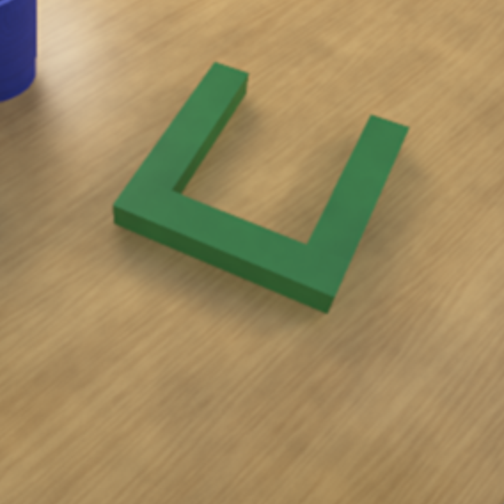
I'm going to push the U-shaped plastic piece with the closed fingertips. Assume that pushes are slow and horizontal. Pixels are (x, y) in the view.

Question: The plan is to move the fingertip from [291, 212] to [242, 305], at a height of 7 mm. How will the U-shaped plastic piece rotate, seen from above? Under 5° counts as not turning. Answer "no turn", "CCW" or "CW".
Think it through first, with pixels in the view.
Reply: In the view, it goes mostly down.
The center of mass is at [256, 189].
The push's line passes right of the center of mass.
Pushing down, right of the center of mass, turns it clockwise.
Answer: CW
